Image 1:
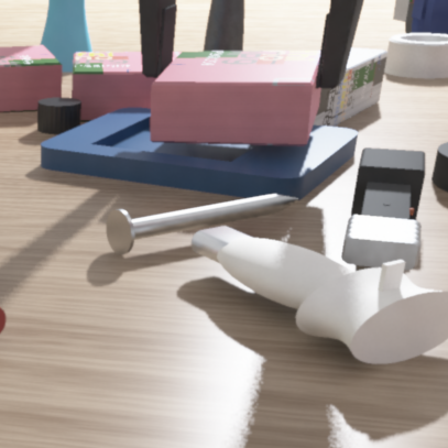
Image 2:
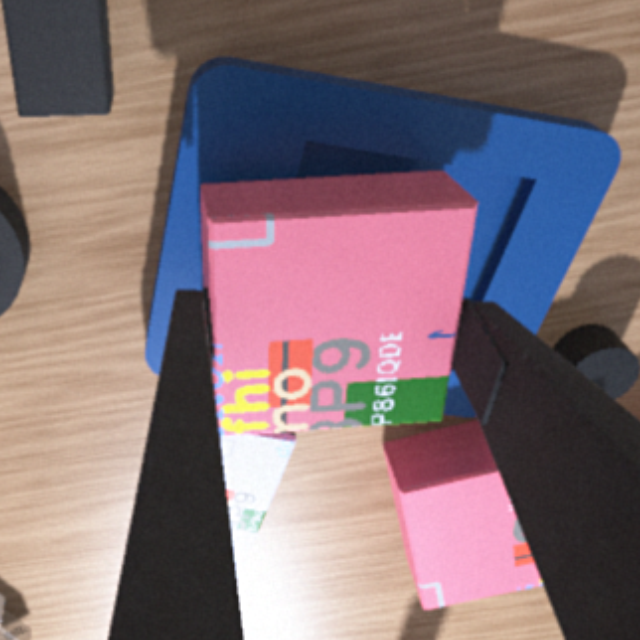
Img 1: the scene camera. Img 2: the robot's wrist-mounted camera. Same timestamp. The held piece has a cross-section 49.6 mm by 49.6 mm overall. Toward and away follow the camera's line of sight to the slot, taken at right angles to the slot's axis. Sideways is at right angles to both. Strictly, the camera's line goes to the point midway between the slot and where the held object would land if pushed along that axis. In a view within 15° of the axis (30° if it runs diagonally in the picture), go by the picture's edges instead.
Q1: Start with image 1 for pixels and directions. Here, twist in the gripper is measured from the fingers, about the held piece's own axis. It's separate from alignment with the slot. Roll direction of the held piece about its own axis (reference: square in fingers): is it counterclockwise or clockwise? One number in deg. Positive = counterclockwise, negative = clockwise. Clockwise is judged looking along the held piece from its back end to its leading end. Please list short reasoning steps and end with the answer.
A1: Across its leading end, its midline runs from (167,123) to (310,126)
Square in the fingers, that would run from (168,122) to (309,128)
So it's rolled about 5° counterclockwise
Answer: +5
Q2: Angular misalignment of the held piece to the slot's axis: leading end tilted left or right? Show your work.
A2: Leading end at (236,125)
20 mm back along its center line: (240,65)
If it were straight, that would be at (243,65)
The difference has a component of 2.8 px left
At about 3.09 px/mm, that's 2.8 / 3.09 = 0.9 mm
Its back end leans asin(0.9 / 20) = 3° that way, so its leading end points right
Answer: right
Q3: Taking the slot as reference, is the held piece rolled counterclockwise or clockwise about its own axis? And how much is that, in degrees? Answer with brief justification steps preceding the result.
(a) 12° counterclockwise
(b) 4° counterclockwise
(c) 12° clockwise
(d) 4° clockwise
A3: Across its leading end, its midline runs from (167,123) to (310,126)
Matched to the slot, that would run from (171,120) to (307,130)
So it's rolled about 12° counterclockwise
Answer: a
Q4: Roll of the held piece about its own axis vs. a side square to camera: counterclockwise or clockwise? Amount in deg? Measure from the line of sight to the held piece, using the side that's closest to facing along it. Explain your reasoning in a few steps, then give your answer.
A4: Across its leading end, its midline runs from (167,123) to (310,126)
Square to the camera, that would run from (166,126) to (310,124)
So it's rolled about 7° clockwise
Answer: clockwise, 7°
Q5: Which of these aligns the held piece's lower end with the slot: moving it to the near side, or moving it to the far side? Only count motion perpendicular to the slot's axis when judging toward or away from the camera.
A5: far side
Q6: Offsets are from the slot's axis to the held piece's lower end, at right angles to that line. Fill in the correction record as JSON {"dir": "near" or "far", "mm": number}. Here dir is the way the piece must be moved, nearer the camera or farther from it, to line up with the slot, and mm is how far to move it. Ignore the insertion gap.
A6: {"dir": "far", "mm": 1.0}
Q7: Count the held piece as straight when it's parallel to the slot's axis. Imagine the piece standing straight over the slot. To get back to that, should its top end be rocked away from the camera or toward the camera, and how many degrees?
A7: Away from the camera, 2 degrees.
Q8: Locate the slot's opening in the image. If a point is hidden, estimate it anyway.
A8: (187,136)
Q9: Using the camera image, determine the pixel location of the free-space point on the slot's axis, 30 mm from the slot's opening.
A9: (194,47)
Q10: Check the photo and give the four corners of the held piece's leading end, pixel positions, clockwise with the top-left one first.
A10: (179,107), (316,108), (303,146), (153,142)
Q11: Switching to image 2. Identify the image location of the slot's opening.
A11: (385,267)
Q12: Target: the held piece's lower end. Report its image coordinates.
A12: (316,285)
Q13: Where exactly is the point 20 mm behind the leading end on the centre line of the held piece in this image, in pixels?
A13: (336,330)
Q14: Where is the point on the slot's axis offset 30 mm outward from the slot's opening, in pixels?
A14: (422,340)
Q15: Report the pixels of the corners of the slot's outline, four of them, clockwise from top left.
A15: (306,140), (536,179), (451,372), (252,345)
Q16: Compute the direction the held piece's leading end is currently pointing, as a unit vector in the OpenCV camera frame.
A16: [-0.07, -0.52, 0.85]
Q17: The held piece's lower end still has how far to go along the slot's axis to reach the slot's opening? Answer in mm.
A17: 4.8 mm
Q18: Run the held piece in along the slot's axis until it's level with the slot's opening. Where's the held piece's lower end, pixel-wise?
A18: (312,275)
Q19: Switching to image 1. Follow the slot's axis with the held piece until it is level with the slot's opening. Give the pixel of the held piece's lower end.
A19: (235,139)
